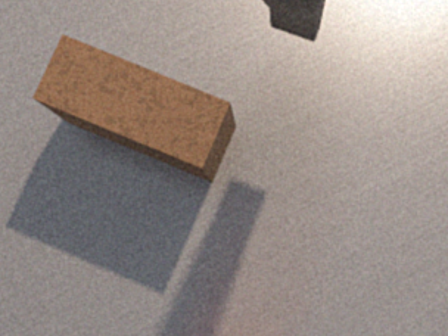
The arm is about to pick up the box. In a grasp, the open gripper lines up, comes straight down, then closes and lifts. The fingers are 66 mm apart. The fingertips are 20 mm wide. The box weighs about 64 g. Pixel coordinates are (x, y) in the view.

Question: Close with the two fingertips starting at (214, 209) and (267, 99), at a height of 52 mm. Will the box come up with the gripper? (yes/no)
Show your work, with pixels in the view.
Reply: Way in: clear.
Between the pads: nothing. They close 3 mm to the side of it.
Answer: no
